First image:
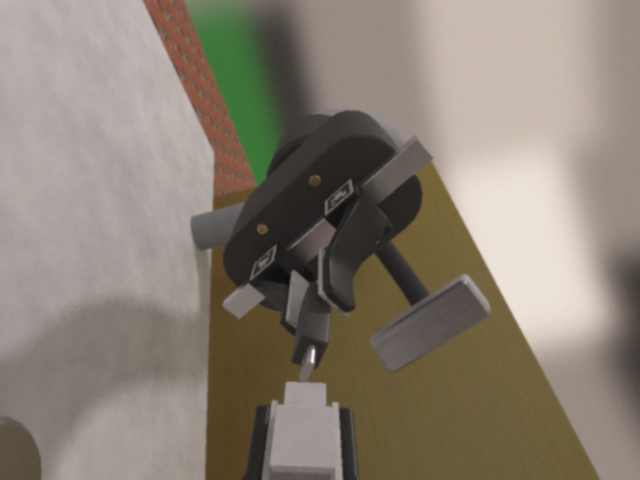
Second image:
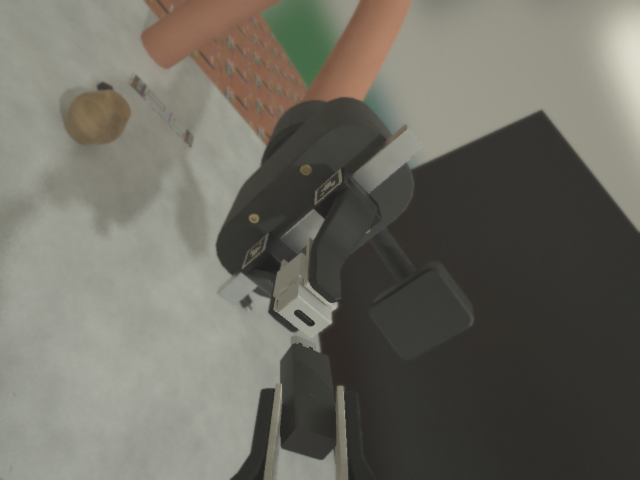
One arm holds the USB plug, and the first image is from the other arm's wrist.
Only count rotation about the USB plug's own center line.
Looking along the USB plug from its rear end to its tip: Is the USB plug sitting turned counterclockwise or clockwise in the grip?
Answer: clockwise
